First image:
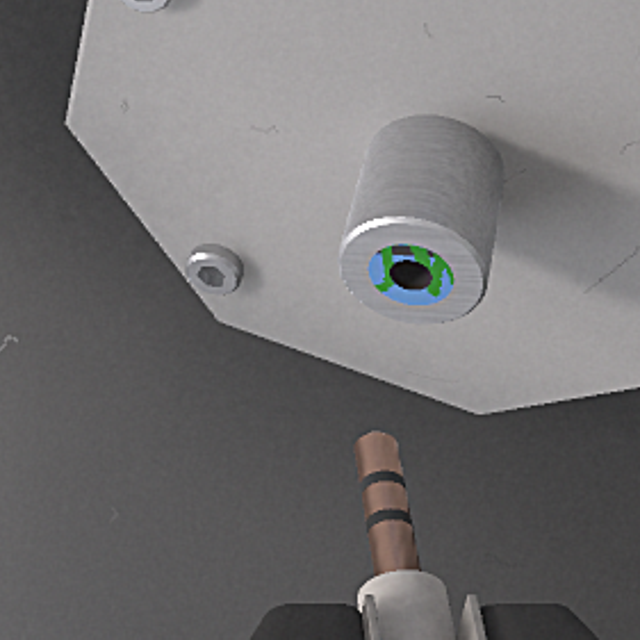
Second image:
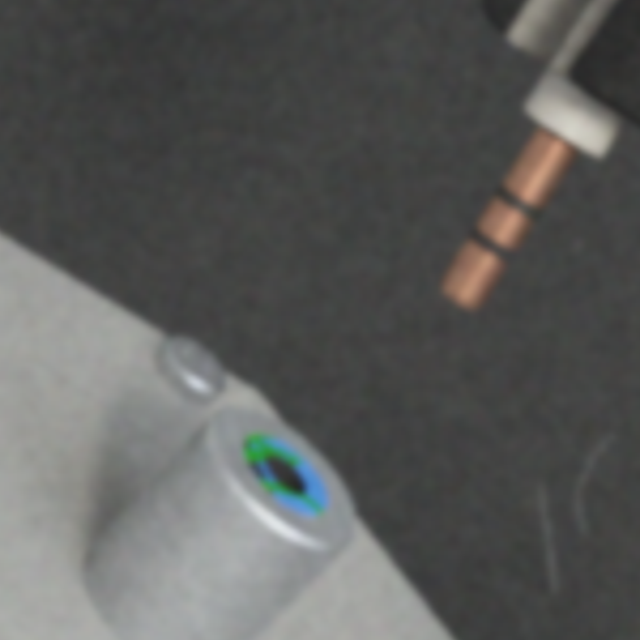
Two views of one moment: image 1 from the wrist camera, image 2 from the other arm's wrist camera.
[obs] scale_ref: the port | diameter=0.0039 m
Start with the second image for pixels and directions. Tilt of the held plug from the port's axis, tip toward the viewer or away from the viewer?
Toward
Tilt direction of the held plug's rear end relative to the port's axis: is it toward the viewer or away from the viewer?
Away
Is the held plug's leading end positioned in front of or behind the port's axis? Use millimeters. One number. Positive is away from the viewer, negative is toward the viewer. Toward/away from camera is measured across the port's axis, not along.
0.3
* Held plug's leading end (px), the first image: [374, 440]
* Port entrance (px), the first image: [410, 275]
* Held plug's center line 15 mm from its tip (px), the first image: [403, 607]
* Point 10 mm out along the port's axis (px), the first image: [392, 356]
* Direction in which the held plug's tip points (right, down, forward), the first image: [0.00, -0.63, 0.78]
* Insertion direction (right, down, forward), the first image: [0.31, -0.61, 0.73]
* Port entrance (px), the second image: [285, 474]
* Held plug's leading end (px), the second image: [457, 300]
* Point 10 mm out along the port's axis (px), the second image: [373, 380]
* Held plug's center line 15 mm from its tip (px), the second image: [569, 120]
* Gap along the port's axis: 18.8 mm
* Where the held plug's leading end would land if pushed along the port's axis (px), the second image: [291, 477]
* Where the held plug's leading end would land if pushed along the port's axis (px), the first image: [409, 279]
